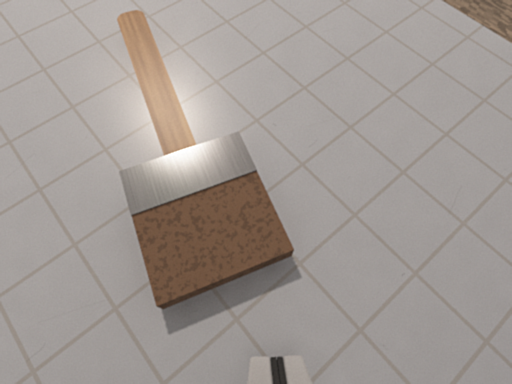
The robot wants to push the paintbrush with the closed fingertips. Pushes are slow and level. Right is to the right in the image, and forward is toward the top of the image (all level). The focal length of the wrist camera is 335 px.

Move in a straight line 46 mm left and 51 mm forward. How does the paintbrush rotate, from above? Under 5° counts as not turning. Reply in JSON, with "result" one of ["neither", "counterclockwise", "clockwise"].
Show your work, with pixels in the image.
The push goes from (276, 368) to (178, 249).
In the image, it goes mostly up.
The center of mass is at (184, 160).
The push's line passes left of the center of mass.
Pushing up, left of the center of mass, turns it clockwise.
Answer: {"result": "clockwise"}

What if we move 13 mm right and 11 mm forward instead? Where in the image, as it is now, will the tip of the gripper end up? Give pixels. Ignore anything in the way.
(306, 340)
